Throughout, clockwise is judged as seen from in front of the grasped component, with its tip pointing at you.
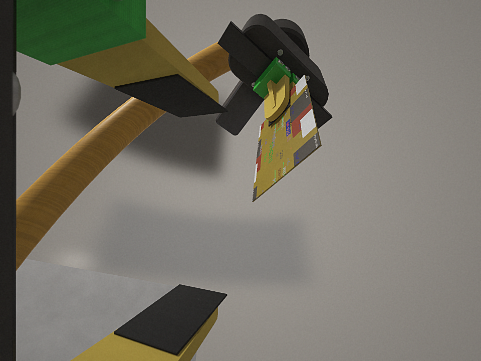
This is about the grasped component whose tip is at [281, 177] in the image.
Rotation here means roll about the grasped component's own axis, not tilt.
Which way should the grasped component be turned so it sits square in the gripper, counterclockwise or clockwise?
clockwise
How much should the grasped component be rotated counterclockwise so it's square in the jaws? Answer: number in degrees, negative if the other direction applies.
-4
